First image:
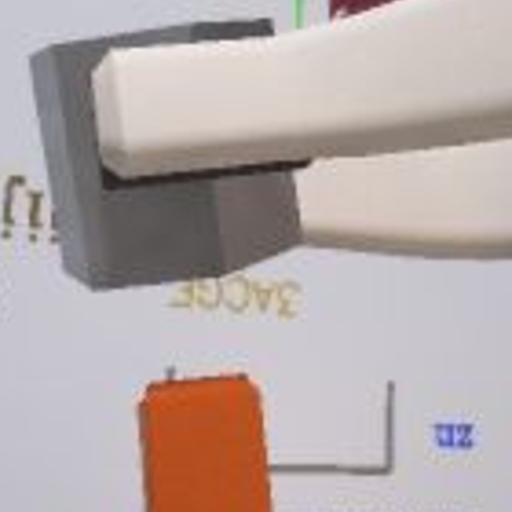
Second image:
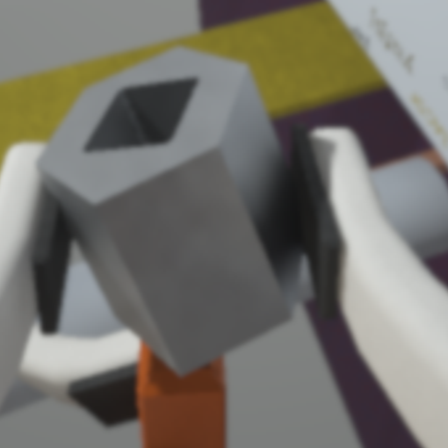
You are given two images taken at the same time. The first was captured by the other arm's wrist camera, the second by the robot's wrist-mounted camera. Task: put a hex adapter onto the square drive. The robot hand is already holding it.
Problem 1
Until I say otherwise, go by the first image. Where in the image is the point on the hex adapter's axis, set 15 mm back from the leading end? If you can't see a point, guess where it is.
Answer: (163, 138)
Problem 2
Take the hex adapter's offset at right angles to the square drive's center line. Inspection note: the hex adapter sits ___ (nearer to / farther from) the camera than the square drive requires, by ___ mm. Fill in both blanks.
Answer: Farther from, 5.2 mm
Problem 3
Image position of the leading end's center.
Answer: (181, 259)
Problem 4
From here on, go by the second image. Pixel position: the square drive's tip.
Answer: (180, 340)
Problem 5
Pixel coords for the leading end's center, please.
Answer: (214, 269)
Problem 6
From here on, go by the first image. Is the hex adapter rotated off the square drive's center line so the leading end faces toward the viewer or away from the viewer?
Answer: Away
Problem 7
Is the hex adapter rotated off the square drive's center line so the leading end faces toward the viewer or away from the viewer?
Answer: Away
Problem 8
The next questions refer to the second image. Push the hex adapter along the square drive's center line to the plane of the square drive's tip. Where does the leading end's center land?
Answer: (215, 340)
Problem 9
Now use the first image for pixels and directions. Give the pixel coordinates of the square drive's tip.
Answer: (194, 379)
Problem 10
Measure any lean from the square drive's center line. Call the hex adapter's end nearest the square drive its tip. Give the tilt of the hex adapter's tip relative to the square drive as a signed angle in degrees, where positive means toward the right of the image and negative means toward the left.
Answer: +4°
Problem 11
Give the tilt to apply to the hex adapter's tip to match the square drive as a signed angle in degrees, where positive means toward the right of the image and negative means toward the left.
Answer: -4°
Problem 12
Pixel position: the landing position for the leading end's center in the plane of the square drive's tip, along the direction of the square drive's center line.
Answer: (192, 382)
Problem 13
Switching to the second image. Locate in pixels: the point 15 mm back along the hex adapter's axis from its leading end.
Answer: (176, 186)
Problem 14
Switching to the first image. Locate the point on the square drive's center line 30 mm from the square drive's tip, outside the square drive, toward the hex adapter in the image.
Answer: (172, 127)
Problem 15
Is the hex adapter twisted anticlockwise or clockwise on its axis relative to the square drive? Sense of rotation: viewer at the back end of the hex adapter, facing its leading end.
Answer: Clockwise
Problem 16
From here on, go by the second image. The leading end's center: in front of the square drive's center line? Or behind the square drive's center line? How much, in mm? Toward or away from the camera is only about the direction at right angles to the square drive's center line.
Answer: 0.2 mm in front
